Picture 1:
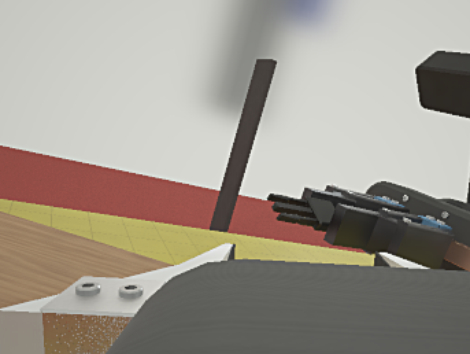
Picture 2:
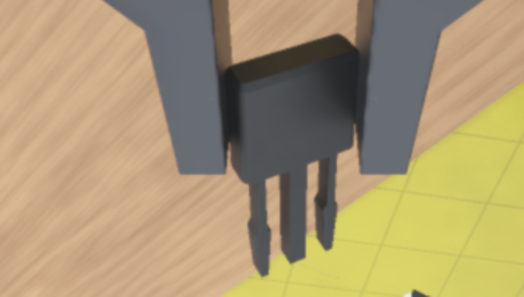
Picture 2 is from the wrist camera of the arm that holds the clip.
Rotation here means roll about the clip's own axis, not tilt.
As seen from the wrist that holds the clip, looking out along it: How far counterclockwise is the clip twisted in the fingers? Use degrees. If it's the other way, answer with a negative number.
27
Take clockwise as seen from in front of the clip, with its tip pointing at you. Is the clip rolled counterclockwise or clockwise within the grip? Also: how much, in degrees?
clockwise, 27°
